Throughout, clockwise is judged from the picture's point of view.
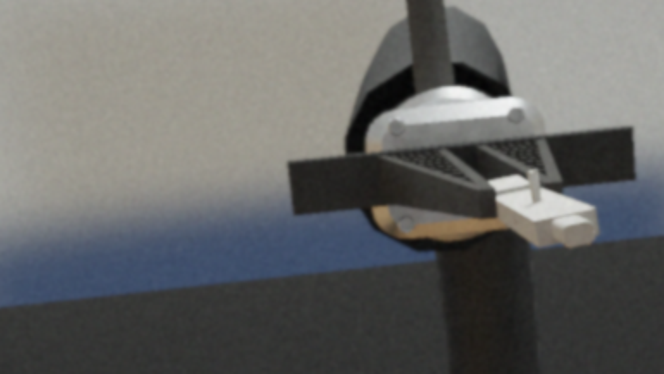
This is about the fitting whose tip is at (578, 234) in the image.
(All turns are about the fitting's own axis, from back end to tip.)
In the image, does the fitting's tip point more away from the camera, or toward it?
Toward
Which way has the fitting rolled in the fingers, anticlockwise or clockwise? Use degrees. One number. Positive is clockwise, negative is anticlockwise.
-6
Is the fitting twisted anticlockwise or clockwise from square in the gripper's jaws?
Anticlockwise
